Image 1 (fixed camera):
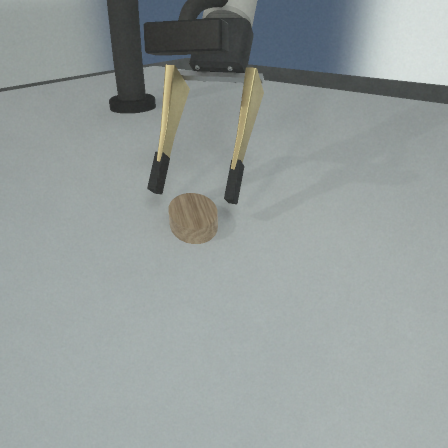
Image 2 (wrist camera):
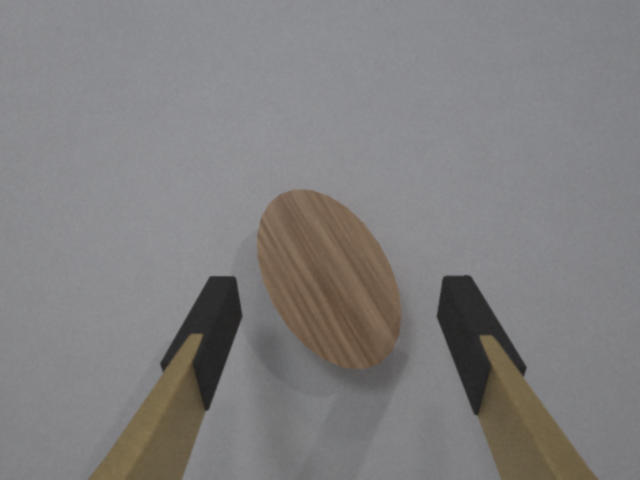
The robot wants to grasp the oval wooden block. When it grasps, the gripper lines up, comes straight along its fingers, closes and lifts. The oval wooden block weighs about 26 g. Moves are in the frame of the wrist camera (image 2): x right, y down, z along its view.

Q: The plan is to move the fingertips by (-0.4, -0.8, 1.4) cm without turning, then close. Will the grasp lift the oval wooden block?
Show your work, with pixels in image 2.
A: Open fingertips: (238, 271) and (417, 271)
Their height above the table: 1.3 cm
Way in: clear.
The fingers overlap it by 1.1 cm from their tips.
Width at the pads: 5.2 cm
Once gripped, the pads press on it about 15° from head-on.
Weight: about 26 g
Center of mass: (327, 276)
The pads can hold that.
Answer: Yes.
